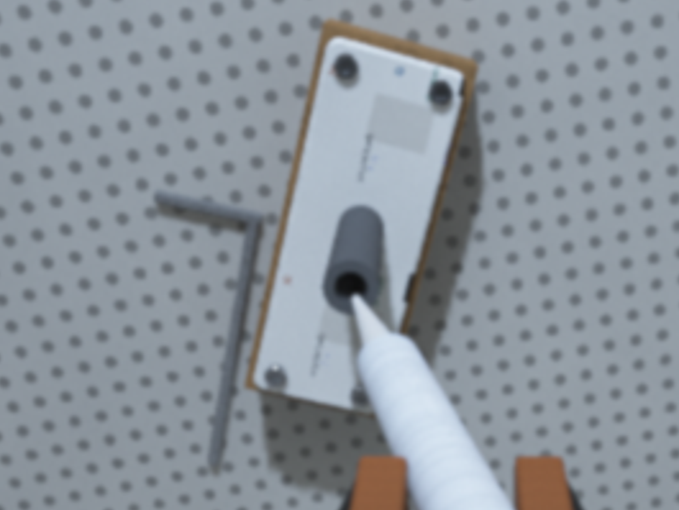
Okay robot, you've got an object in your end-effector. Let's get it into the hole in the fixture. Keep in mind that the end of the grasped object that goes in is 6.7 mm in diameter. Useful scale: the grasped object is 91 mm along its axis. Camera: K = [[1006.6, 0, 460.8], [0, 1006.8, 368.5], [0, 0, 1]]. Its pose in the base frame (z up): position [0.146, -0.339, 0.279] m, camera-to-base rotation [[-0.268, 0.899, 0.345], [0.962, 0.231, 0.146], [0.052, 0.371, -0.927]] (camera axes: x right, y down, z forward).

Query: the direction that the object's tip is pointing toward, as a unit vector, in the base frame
[0.04, -0.20, -0.98]

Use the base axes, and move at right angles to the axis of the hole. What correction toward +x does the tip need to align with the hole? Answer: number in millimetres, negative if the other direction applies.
3.6

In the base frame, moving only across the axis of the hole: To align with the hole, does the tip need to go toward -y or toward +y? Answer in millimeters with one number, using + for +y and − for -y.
-1.0

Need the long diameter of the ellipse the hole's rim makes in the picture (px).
35

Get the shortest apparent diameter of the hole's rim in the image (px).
33

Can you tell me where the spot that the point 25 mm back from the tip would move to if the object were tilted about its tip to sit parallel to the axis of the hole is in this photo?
x=348, y=344

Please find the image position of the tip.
x=355, y=298

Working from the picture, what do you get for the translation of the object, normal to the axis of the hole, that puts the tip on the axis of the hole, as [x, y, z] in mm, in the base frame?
[3.6, -1.0, 0.0]

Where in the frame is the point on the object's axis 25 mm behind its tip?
x=379, y=344

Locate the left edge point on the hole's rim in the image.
x=333, y=285

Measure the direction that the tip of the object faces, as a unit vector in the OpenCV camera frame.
[-0.25, -0.37, 0.89]

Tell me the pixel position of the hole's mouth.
x=350, y=287

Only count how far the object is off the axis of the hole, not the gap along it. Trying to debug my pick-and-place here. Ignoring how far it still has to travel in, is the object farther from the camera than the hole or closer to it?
Closer

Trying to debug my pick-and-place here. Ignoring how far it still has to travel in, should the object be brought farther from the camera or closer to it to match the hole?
Farther

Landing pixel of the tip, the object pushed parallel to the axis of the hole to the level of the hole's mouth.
x=359, y=272
